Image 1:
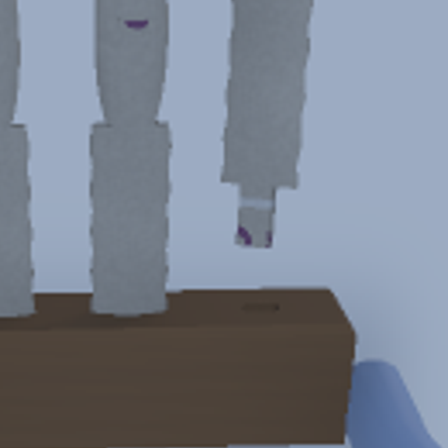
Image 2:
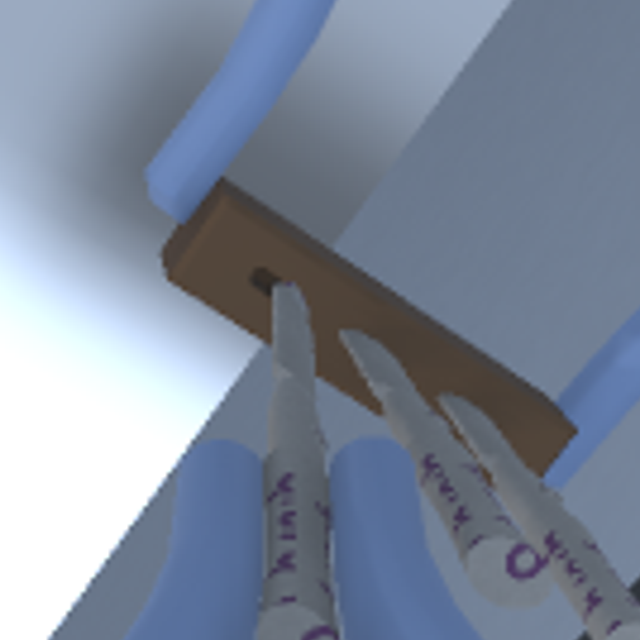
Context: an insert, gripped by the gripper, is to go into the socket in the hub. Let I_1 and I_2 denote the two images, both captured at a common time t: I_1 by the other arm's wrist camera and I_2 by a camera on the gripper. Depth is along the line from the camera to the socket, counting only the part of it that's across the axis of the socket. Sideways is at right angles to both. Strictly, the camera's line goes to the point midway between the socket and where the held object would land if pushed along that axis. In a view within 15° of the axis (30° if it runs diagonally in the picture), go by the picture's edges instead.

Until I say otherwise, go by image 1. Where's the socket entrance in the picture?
[260, 307]
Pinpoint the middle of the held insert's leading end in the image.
[254, 245]
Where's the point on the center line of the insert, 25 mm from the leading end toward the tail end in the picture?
[270, 20]
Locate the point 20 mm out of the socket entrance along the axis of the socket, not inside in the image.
[271, 144]
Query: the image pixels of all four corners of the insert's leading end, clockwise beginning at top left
[234, 245], [240, 242], [273, 245], [267, 249]
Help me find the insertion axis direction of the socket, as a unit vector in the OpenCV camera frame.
[0.00, 0.88, 0.48]
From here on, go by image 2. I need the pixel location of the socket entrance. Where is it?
[267, 282]
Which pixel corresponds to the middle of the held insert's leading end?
[292, 296]
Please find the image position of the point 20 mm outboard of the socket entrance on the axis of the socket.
[288, 326]
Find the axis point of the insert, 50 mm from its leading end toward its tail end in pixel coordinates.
[296, 492]
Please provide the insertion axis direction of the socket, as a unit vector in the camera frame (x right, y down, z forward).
[-0.12, -0.38, 0.92]
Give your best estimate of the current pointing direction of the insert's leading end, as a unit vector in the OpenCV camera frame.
[0.00, -0.48, 0.88]
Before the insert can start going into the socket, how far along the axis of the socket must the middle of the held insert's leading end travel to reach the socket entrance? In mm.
8.5 mm
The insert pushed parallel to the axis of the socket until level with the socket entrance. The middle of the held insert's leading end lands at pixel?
[283, 279]
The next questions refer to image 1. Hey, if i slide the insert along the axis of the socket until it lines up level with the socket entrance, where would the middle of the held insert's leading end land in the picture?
[249, 312]
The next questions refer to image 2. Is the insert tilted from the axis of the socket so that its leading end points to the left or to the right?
right
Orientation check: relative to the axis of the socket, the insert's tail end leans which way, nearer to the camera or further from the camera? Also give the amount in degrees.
further, 2°
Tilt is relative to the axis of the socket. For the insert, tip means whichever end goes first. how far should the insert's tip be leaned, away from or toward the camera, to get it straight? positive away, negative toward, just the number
+2°
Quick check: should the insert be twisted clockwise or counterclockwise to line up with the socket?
counterclockwise
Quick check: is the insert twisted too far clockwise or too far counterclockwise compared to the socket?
clockwise
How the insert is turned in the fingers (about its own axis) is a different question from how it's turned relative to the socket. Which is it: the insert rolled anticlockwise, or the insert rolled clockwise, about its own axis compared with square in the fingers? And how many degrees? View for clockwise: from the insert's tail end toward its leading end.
Hard to tell from this view: somewhere between 16° anticlockwise and 50° anticlockwise. A closer look or another angle would help.
